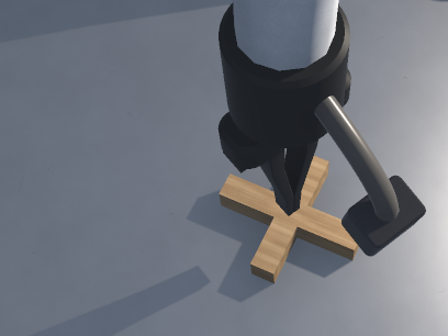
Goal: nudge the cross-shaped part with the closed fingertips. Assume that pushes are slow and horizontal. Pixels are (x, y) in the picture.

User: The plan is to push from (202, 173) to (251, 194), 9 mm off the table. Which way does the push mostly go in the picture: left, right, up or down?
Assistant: right

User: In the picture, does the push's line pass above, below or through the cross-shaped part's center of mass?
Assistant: Through it

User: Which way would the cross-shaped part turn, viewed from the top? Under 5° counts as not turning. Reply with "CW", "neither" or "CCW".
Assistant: neither
